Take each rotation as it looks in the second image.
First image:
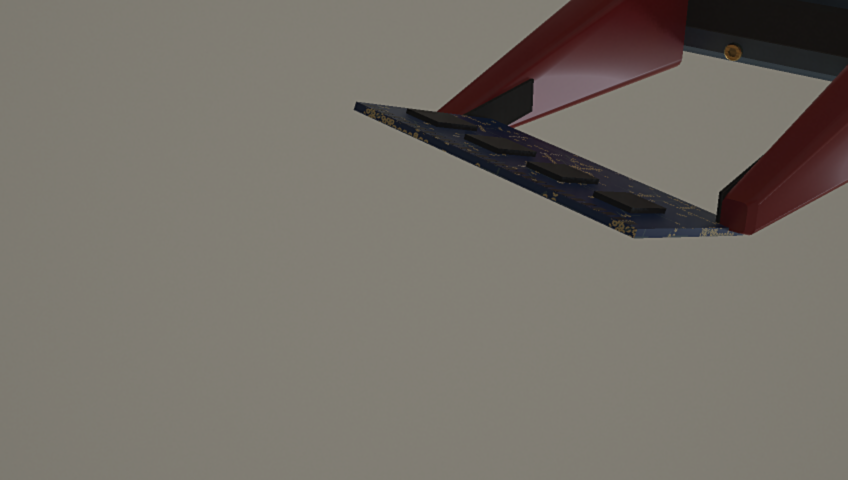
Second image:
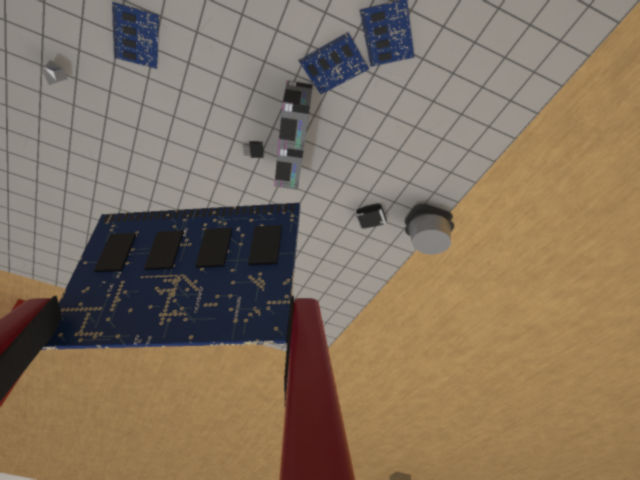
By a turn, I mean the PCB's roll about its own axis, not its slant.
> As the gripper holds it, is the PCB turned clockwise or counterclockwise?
counterclockwise
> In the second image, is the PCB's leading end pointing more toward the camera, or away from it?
away
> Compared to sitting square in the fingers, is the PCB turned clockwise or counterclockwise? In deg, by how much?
7° counterclockwise
